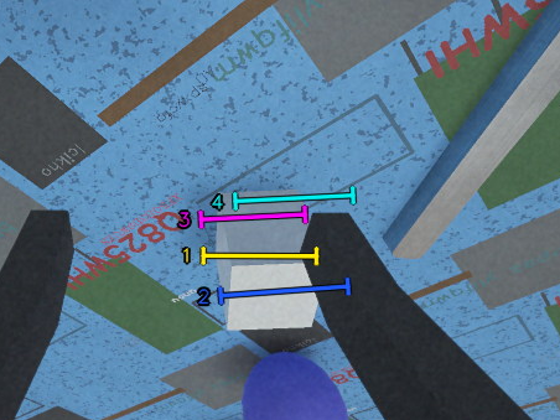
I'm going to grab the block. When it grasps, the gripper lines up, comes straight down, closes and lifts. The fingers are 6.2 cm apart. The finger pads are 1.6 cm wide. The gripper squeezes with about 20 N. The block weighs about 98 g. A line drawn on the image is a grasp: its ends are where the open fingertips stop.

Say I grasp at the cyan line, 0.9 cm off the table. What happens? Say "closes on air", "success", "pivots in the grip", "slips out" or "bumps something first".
bumps something first
